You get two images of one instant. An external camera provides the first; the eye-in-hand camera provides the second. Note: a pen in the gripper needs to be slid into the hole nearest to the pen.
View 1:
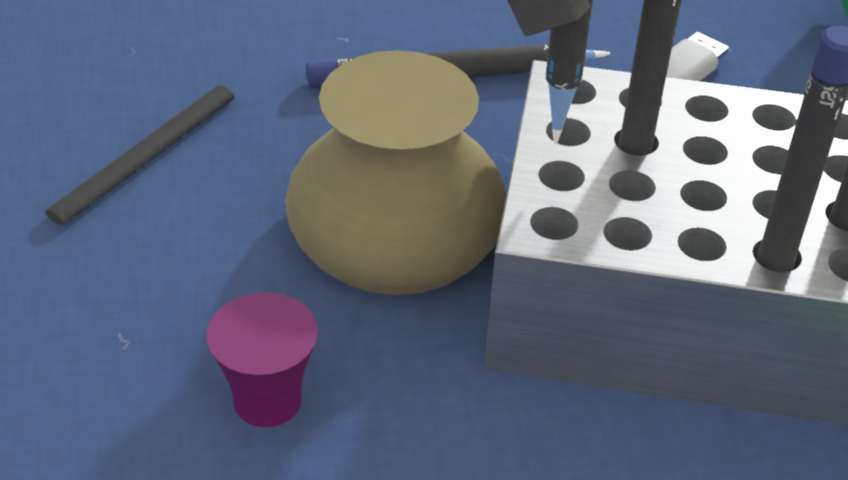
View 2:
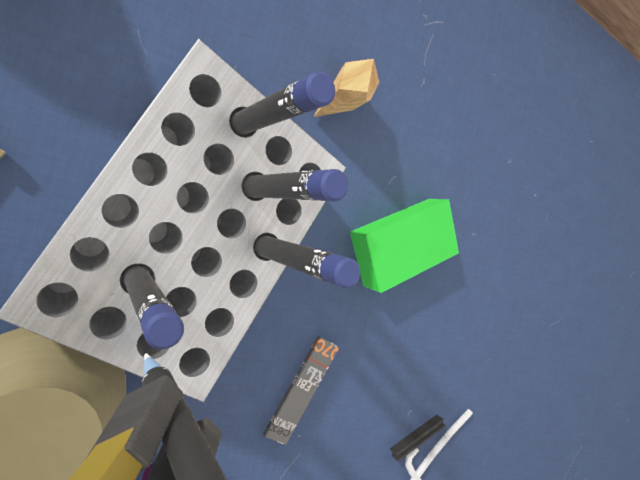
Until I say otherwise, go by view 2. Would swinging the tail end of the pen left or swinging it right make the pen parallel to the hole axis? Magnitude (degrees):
1.8° left
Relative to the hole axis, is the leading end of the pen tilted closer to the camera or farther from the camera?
closer
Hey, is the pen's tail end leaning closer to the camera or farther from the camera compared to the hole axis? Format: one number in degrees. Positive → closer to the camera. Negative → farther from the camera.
-2.4
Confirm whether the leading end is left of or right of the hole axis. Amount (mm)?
4.2 mm left
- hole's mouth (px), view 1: (561, 175)
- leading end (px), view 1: (555, 142)
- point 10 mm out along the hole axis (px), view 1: (565, 149)
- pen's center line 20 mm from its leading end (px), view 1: (562, 88)
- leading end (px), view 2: (146, 354)
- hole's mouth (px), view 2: (153, 343)
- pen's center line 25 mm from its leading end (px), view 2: (157, 381)
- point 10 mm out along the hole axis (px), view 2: (157, 351)
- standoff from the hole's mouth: 9.4 mm
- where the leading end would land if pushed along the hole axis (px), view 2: (143, 347)
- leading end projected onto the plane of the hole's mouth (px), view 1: (552, 167)
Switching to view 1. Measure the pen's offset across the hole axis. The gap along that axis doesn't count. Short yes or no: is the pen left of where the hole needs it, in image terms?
Yes
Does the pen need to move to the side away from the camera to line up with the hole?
No
